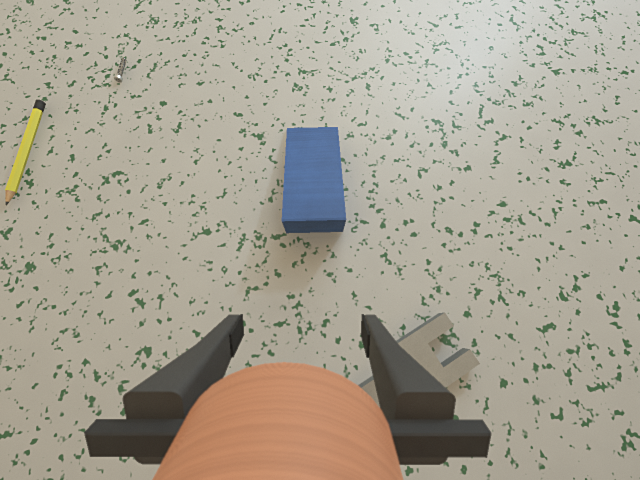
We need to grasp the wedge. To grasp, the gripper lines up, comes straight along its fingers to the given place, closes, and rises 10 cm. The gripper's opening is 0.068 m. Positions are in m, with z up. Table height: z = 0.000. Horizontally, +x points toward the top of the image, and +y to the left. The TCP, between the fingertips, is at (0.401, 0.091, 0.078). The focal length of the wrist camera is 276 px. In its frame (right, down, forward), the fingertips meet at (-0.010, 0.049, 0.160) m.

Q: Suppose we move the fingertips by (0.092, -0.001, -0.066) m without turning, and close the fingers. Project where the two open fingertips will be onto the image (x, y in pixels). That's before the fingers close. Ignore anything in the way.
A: (272, 217) and (347, 217)

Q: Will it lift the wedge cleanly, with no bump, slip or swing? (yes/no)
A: yes
